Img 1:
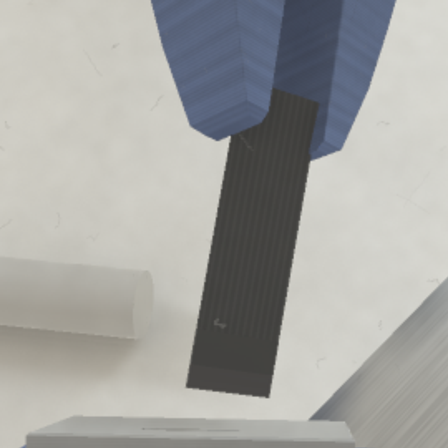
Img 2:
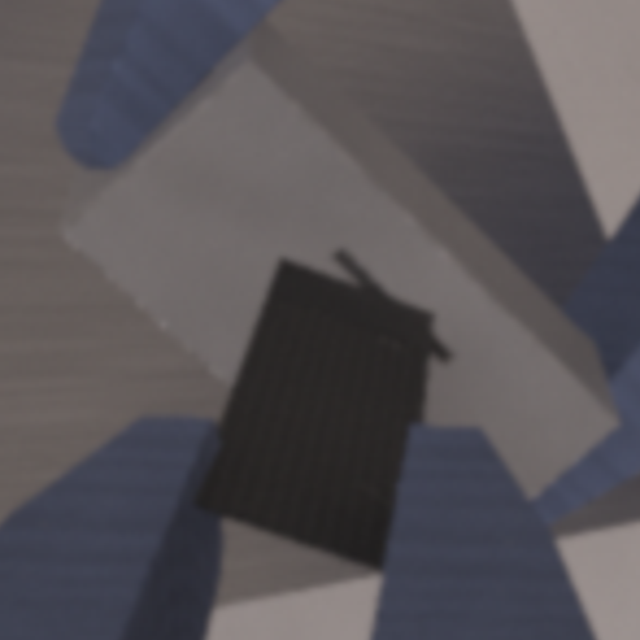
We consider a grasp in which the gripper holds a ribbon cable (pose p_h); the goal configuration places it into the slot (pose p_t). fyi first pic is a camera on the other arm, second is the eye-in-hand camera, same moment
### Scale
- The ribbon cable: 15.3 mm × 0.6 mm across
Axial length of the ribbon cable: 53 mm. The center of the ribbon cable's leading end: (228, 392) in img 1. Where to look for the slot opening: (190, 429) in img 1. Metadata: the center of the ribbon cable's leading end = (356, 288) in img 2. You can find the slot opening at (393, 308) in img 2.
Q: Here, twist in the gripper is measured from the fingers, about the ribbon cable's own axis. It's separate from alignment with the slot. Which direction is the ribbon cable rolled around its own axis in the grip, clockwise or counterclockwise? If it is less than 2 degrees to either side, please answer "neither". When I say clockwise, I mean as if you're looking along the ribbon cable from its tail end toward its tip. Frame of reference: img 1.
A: Clockwise

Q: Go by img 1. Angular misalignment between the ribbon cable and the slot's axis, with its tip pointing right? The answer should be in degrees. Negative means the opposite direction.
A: -9

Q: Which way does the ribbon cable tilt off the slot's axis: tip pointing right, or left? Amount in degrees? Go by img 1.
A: 9 degrees left

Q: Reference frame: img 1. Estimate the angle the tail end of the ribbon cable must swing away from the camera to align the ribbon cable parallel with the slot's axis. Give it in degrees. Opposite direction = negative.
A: 1

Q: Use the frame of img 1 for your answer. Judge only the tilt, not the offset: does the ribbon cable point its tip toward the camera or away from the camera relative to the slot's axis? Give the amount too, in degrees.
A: 1 degree away

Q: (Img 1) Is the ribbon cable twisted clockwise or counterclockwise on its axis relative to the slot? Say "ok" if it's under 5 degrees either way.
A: Counterclockwise

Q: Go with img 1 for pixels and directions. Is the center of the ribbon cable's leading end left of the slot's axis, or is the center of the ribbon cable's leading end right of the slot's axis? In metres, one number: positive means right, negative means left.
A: 0.0062

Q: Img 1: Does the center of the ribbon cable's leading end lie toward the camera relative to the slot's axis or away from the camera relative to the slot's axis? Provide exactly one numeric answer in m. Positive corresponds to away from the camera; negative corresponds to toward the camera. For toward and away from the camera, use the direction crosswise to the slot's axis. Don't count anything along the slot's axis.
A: -0.0016
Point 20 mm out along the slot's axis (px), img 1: (193, 313)
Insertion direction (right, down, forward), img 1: [-0.02, 1.00, -0.04]
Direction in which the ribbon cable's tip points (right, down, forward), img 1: [-0.17, 0.98, -0.04]
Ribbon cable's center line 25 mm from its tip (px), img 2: (334, 386)
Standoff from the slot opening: 0.0065 m
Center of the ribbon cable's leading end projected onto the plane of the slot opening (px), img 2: (354, 259)
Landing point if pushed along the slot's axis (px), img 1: (227, 431)
